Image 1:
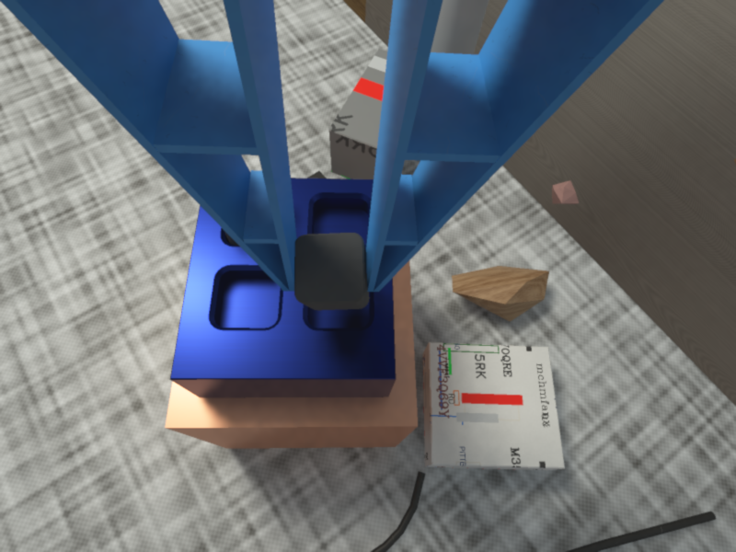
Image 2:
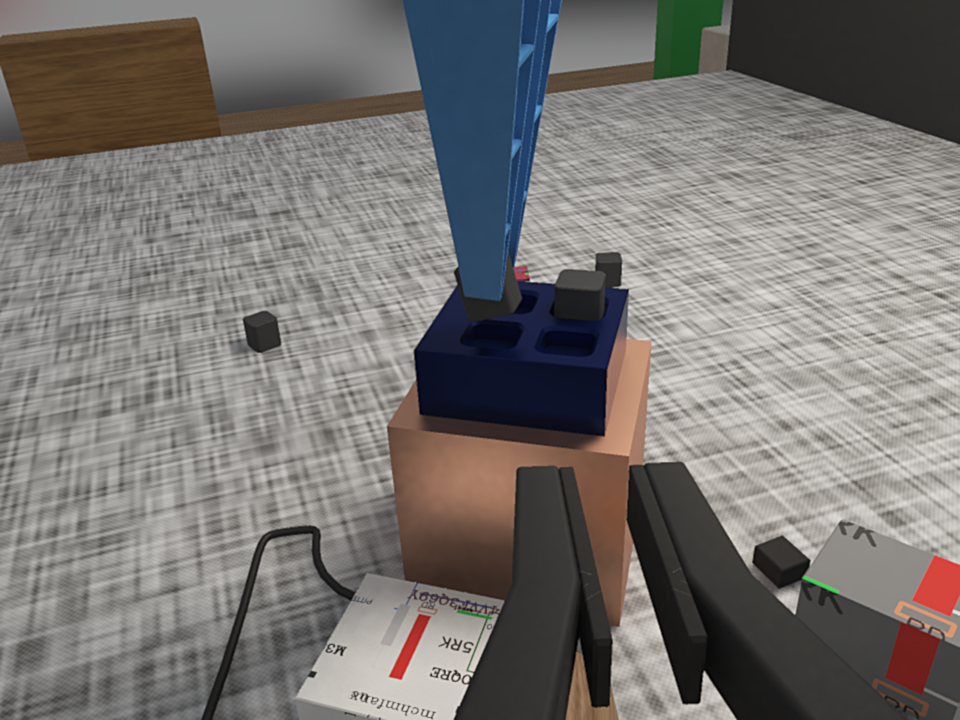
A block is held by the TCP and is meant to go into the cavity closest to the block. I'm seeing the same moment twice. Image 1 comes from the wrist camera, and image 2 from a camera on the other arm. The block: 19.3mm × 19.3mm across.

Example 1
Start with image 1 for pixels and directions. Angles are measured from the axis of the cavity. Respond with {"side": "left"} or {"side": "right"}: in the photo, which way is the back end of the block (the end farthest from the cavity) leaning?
{"side": "left"}
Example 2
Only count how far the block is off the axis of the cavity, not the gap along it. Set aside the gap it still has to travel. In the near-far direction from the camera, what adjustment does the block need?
Move it nearer the camera.
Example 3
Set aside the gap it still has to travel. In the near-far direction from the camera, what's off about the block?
It's too far from the camera.
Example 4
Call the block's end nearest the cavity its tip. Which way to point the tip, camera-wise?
Toward the camera.
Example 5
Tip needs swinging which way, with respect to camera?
Toward the camera.
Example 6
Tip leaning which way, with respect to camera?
Away from the camera.
